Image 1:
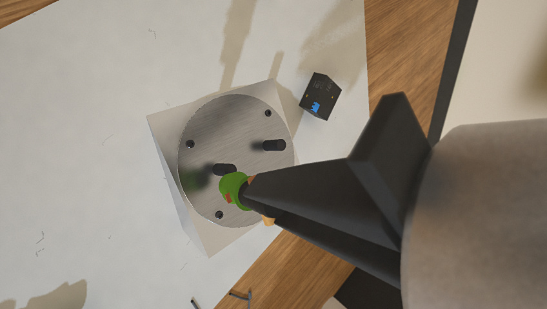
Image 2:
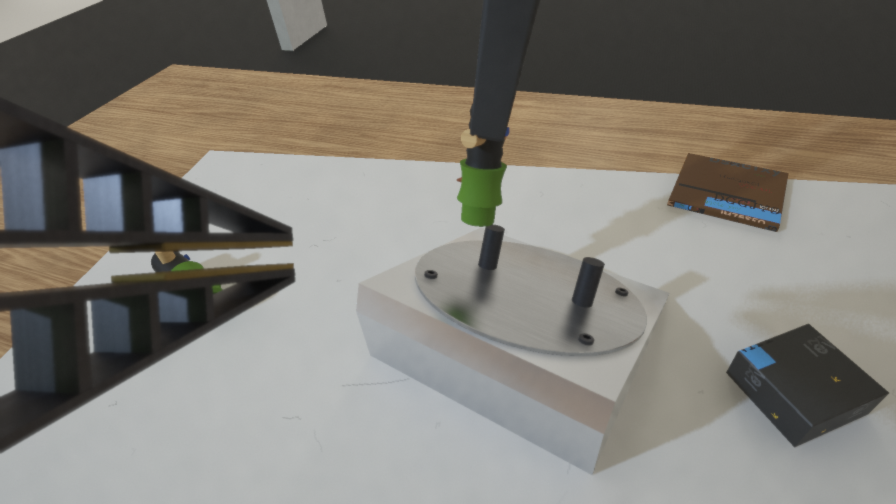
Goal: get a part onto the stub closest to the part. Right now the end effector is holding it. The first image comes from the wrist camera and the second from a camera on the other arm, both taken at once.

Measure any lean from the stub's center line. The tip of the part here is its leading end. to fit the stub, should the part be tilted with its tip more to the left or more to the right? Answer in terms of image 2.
left
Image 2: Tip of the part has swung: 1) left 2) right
2
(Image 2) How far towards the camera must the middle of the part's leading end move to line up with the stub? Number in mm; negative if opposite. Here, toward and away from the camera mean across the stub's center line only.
-4.6
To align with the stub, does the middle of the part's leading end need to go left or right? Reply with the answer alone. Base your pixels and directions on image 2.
right
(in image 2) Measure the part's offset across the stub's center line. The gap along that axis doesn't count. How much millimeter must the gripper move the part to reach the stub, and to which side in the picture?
9.6 mm to the right
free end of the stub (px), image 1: (230, 170)
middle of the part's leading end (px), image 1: (229, 184)
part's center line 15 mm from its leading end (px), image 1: (239, 188)
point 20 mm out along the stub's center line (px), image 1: (244, 171)
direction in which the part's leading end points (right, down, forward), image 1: [-0.59, -0.09, 0.80]
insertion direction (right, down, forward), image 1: [-0.60, 0.00, 0.80]
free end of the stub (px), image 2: (495, 227)
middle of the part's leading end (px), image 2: (477, 220)
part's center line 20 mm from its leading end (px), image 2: (481, 182)
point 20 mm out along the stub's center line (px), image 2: (502, 190)
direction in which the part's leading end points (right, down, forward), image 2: [-0.07, 0.90, 0.43]
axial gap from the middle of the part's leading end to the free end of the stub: 3.7 mm
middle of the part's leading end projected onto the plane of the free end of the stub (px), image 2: (476, 227)
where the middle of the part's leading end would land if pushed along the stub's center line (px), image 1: (227, 184)
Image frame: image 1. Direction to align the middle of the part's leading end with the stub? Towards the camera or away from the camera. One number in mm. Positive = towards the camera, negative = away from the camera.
-1.2
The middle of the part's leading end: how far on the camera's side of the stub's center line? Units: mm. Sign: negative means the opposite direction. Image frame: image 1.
1.2
